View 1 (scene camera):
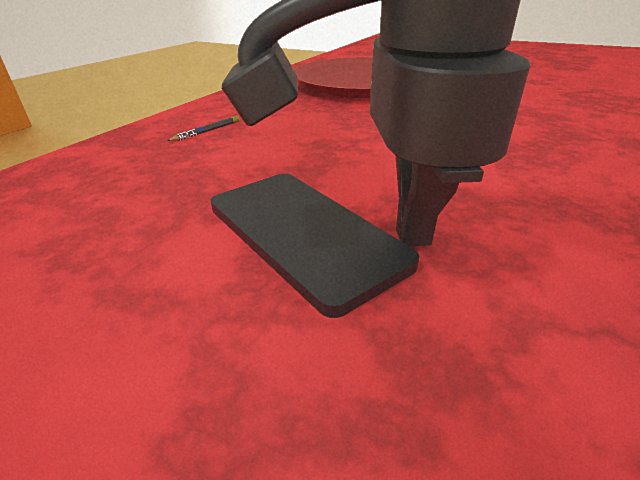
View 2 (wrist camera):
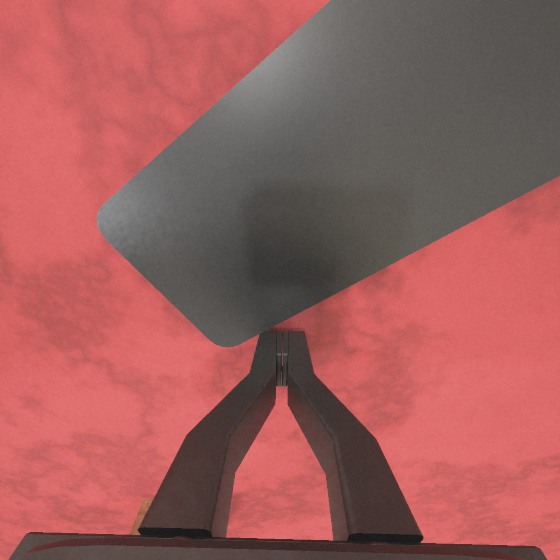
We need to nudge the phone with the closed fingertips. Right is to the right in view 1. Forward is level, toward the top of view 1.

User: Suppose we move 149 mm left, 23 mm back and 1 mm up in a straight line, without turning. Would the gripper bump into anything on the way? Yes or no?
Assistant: Yes
